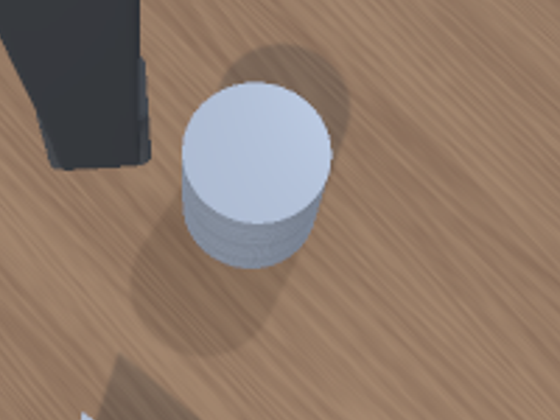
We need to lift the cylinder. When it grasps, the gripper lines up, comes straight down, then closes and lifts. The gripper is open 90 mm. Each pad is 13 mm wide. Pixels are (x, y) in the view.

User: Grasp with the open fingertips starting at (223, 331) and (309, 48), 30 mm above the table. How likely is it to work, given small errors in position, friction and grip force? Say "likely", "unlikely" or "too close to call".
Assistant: likely
